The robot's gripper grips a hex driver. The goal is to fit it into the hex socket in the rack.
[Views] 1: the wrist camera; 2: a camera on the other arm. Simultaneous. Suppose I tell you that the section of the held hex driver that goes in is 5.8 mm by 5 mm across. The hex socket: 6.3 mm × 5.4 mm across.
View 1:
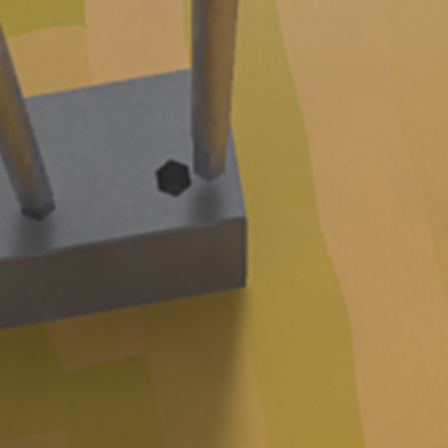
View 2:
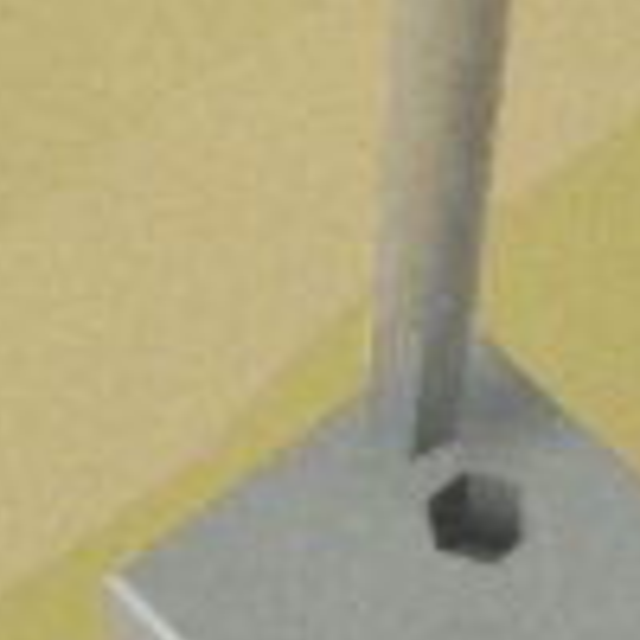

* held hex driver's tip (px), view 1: (208, 164)
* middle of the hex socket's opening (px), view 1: (173, 178)
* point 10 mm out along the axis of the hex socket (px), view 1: (169, 140)
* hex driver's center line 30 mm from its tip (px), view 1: (212, 56)
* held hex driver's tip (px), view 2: (407, 422)
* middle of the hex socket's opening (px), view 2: (479, 516)
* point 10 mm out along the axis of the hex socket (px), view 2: (484, 406)
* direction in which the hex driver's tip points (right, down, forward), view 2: [-0.07, 0.52, 0.85]
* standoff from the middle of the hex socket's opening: 2 mm
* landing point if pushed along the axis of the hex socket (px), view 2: (407, 447)
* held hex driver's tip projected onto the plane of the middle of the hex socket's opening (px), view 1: (209, 172)
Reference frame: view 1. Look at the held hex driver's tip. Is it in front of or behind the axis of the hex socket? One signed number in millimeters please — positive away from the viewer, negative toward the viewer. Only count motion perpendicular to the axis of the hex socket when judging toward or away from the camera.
0
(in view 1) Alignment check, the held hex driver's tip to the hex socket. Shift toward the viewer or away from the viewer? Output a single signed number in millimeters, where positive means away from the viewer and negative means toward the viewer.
0
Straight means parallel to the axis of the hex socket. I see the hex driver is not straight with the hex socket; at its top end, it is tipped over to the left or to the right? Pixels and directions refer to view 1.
It is tipped to the right.
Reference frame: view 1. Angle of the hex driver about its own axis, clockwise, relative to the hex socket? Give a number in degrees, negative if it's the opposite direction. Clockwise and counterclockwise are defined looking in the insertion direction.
10
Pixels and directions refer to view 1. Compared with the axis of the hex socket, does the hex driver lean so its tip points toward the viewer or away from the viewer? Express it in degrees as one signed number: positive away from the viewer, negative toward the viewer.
6
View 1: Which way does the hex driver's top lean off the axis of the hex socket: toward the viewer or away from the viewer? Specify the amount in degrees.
toward, 6°
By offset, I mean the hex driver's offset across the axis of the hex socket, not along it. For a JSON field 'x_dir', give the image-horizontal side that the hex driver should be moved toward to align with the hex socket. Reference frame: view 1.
left
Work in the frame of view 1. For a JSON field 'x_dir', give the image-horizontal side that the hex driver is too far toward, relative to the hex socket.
right
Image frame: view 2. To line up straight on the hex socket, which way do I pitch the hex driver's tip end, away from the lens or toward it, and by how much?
Away from the lens, 6°
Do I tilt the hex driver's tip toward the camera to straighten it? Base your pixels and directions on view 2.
No.
